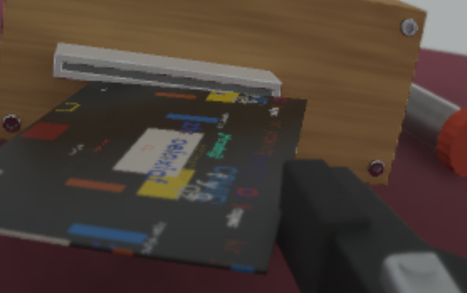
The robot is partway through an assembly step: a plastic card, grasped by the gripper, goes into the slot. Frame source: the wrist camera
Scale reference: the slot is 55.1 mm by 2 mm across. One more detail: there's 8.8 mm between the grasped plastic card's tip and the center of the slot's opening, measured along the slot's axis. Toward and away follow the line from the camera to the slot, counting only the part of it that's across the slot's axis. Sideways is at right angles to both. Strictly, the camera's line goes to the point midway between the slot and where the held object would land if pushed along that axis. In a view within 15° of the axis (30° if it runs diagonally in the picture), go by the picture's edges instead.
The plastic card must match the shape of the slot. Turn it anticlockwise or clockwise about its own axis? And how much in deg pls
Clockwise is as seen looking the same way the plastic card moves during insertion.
Clockwise, 7.5 degrees
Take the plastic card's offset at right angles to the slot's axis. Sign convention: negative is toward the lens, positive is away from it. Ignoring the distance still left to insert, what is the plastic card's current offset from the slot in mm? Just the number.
3
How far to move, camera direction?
3 mm toward the camera.
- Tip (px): (197,91)
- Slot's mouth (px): (169,80)
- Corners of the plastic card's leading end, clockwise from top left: (98,80), (301,98), (301,102), (98,84)
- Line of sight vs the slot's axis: 15.3 degrees
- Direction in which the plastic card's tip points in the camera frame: [0.32, -0.27, 0.91]
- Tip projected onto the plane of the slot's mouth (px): (193,82)
